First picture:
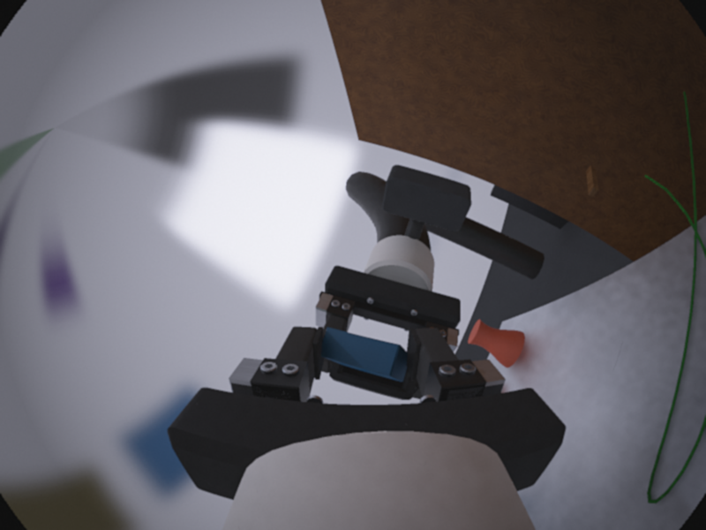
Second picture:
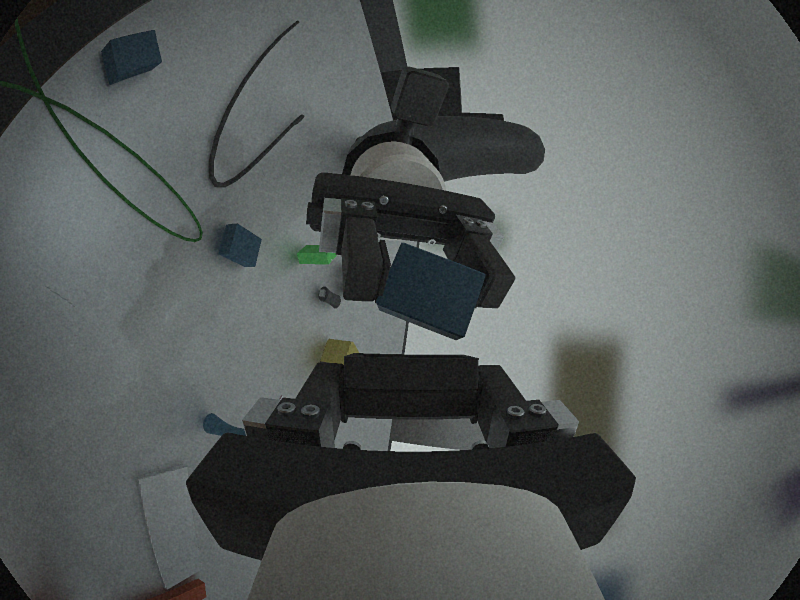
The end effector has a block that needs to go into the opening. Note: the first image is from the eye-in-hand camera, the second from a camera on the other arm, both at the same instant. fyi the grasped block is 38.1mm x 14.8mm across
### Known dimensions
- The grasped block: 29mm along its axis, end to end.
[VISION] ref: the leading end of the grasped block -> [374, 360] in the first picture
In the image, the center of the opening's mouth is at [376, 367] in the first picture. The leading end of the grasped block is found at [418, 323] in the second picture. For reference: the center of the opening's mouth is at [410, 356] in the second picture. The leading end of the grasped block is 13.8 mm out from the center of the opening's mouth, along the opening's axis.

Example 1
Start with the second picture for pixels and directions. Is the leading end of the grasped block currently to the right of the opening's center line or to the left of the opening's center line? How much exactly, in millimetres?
3.1 mm right

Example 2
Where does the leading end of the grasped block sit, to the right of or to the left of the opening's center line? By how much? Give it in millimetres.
3.1 mm right

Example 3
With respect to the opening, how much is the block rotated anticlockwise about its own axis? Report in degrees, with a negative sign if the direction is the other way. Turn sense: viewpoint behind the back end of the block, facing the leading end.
-1

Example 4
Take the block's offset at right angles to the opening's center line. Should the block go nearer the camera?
No

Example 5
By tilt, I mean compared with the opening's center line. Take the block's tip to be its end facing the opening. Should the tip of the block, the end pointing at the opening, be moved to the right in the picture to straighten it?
Yes

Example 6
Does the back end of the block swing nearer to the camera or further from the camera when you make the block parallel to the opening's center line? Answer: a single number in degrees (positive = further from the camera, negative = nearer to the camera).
-6

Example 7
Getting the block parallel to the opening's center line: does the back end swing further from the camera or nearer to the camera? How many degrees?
6 deg nearer

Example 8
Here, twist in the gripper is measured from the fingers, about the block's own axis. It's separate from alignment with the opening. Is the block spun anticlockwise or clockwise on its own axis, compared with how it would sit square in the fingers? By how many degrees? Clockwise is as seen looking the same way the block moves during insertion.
18 deg clockwise

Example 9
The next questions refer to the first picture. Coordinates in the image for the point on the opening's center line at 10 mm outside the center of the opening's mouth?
[378, 365]

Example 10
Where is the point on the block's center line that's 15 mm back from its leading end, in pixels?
[365, 355]

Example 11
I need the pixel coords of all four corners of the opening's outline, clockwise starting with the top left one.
[349, 345], [411, 363], [404, 388], [340, 370]

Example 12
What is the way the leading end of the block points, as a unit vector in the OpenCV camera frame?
[0.36, 0.49, 0.79]

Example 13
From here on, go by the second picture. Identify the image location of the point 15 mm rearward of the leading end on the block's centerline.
[431, 291]

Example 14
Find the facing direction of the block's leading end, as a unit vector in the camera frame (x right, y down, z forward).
[-0.37, 0.91, -0.19]

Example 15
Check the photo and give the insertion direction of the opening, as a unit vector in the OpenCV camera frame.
[-0.02, 0.99, -0.13]

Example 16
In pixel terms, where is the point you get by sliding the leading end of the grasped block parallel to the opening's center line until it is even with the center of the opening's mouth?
[417, 356]

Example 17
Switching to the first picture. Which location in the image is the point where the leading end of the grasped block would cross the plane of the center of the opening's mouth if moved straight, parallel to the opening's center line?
[372, 363]

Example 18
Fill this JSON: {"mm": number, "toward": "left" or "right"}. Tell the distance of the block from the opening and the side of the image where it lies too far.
{"mm": 2.4, "toward": "left"}

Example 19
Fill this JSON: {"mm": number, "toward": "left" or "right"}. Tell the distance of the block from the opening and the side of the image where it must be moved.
{"mm": 2.4, "toward": "right"}

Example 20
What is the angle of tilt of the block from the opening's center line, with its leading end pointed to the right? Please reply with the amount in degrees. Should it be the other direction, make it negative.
21

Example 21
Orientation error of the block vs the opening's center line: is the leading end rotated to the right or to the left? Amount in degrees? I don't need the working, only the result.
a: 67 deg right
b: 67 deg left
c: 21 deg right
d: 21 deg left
c

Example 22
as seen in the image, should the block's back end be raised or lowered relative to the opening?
it should be lowered.

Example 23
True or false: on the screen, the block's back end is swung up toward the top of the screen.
True
